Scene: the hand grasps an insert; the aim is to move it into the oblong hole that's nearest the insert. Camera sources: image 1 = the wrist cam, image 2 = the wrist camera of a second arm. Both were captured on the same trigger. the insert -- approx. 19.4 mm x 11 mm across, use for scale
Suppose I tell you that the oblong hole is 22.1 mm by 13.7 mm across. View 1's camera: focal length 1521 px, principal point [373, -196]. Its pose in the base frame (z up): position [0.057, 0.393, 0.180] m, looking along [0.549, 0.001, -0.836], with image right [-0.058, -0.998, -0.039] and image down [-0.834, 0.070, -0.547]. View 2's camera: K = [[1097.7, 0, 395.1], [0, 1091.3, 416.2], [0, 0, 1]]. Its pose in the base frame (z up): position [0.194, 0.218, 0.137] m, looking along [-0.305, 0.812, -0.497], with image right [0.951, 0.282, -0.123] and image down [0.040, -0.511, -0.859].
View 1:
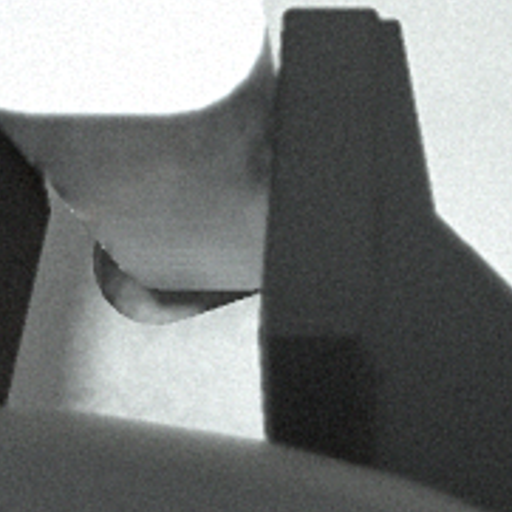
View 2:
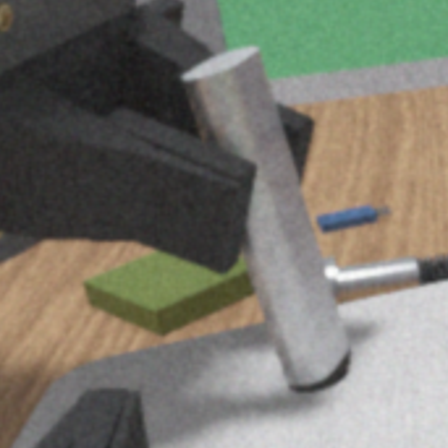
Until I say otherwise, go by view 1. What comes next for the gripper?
Twist the insert 19° counterclockwise, as seen from its back end. Then slide it straight in.
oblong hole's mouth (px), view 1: [201, 239]
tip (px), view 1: [208, 232]
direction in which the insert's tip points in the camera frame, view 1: [0.00, 0.45, 0.89]
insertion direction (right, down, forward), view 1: [0.00, 0.45, 0.89]
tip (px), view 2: [317, 362]
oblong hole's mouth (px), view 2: [320, 368]
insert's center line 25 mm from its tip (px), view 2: [283, 257]
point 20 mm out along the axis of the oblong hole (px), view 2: [294, 286]
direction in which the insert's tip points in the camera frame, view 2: [0.24, 0.84, 0.48]
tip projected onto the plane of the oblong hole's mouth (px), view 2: [320, 370]
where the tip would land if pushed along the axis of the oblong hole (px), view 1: [210, 236]
